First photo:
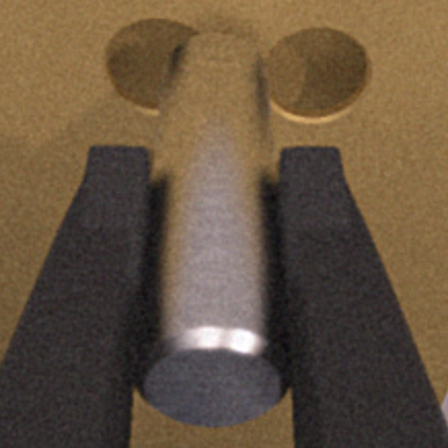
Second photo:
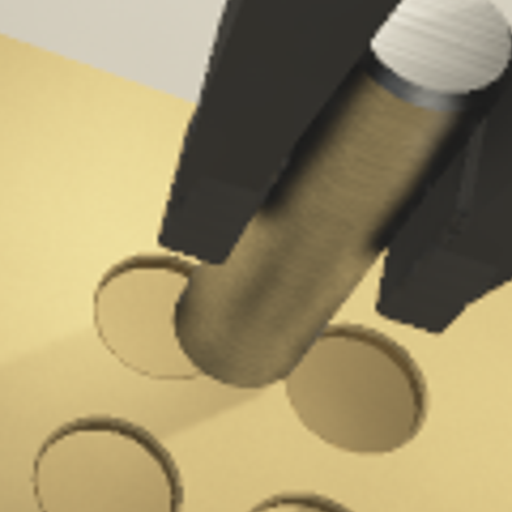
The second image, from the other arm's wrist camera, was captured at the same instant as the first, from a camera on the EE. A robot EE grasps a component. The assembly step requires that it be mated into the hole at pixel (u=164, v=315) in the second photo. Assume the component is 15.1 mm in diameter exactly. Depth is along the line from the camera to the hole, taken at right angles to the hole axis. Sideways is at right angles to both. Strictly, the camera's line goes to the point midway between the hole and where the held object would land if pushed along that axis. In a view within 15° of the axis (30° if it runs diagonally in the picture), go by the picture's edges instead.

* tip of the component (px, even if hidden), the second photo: (236, 332)
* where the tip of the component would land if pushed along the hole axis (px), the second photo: (232, 338)
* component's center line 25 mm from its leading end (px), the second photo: (311, 219)
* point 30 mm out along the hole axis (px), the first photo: (144, 203)
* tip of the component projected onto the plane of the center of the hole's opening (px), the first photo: (214, 69)
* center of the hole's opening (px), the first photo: (158, 68)
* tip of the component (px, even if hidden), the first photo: (214, 74)

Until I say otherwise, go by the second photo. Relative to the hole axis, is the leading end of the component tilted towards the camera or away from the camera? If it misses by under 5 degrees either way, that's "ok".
ok
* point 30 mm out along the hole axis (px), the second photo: (245, 174)
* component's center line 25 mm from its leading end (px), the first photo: (214, 185)
